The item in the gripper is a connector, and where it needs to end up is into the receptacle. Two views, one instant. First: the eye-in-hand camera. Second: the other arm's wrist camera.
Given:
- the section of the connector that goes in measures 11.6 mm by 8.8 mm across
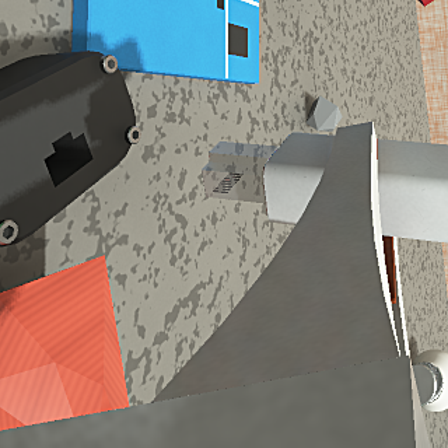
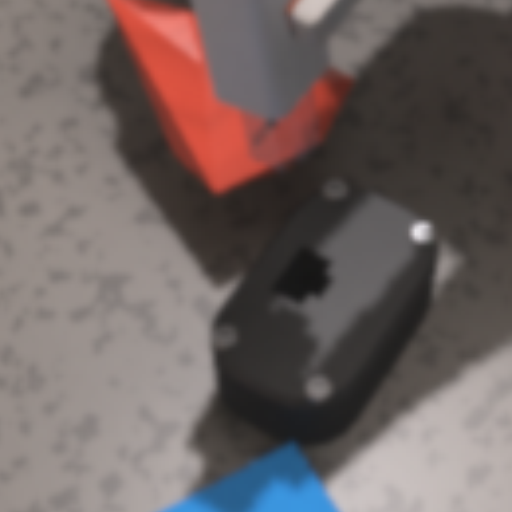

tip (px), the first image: (216, 168)
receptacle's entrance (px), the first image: (69, 159)
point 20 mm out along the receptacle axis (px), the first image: (142, 156)
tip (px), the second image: (284, 142)
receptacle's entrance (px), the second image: (301, 275)
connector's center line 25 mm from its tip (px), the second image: (264, 33)
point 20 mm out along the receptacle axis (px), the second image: (301, 215)
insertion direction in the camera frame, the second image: [0.07, 0.49, 0.87]
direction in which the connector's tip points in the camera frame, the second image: [0.18, 0.55, 0.82]
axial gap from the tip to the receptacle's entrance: 38.1 mm
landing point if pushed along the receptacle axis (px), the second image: (287, 266)
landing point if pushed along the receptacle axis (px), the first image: (73, 172)
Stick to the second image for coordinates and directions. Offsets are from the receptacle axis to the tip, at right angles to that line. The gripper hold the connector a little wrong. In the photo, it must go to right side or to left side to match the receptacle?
Right side
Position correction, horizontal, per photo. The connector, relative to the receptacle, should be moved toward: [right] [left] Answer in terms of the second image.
Right
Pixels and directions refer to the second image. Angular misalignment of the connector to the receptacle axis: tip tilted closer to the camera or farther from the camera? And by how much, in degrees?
closer, 4°
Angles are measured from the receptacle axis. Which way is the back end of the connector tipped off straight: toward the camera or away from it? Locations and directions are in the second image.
The back end is tipped away from the camera.
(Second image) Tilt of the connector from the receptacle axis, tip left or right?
right
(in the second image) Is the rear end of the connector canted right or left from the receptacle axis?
left
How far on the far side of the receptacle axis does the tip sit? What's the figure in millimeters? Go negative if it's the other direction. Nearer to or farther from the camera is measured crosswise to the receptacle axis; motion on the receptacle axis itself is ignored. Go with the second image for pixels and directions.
2.1
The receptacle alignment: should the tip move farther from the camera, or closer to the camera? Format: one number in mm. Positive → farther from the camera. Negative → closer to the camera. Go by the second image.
-2.1
